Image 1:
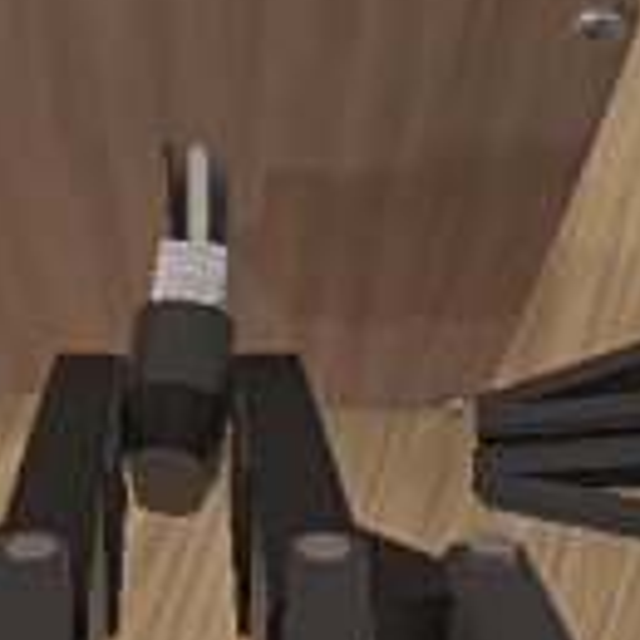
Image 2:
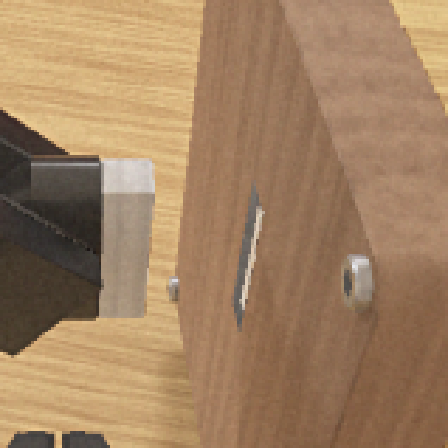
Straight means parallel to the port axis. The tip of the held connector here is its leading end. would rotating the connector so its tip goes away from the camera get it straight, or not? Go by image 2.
yes
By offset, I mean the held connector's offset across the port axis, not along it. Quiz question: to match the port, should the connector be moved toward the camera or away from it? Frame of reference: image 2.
Away from it
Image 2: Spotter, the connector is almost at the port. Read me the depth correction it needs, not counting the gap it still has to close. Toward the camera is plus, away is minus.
-4.4 mm
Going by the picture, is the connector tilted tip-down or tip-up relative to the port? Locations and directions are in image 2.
tip-down
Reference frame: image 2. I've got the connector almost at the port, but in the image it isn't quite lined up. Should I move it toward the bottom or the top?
bottom
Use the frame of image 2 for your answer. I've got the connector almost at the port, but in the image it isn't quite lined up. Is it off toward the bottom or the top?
top
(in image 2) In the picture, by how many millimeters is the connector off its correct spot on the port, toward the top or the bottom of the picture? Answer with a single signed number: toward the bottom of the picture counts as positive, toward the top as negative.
-3.8 mm
